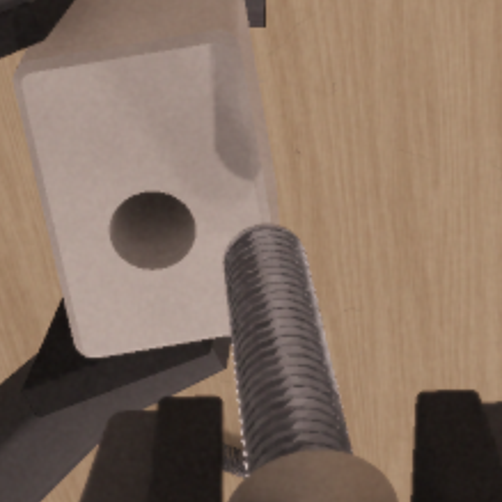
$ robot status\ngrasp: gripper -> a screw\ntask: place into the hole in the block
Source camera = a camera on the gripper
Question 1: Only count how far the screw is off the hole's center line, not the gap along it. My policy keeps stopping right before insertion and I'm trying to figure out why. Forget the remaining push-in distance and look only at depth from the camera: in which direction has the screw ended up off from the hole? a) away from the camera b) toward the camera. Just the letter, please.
b
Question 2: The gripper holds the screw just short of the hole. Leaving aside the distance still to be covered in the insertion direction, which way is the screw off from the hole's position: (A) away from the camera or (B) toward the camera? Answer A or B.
B
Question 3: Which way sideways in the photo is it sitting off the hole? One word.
right
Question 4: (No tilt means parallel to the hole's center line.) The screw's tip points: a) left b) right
a
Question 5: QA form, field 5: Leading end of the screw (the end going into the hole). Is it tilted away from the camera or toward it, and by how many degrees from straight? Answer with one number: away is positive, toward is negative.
-4°
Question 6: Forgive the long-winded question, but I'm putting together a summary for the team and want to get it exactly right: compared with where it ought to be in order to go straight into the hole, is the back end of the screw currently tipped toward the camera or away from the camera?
Away
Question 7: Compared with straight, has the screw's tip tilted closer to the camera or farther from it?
Closer to the camera.
